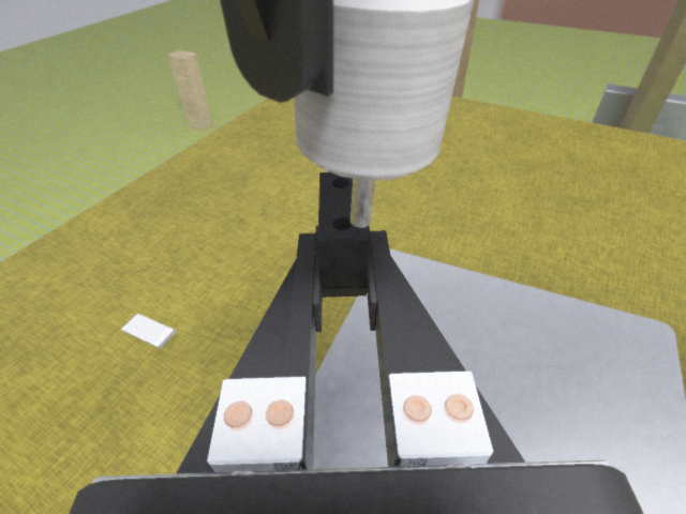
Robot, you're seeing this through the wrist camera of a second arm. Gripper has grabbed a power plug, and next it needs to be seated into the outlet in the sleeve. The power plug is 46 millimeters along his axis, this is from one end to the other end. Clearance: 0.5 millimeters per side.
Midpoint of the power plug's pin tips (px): (362,195)

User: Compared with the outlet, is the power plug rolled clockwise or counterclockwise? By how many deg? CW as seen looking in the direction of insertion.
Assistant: Clockwise, 6°
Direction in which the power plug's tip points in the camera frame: [-0.04, 0.69, 0.72]
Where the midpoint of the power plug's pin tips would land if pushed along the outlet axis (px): (361,245)
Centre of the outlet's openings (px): (341,202)

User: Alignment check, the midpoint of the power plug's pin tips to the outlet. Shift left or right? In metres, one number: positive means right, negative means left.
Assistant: -0.0053
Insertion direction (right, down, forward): [0.02, 0.71, 0.70]

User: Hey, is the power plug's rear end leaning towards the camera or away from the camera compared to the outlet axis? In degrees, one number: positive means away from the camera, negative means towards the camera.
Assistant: -1

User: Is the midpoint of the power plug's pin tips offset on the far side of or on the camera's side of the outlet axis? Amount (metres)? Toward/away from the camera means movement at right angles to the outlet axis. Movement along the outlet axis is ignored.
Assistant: Camera's side, 0.0181 m

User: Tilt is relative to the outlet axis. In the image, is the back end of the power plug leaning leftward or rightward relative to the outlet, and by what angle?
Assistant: Rightward, 3°

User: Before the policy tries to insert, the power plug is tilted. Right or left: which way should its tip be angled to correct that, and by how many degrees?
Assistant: Right, 3 degrees
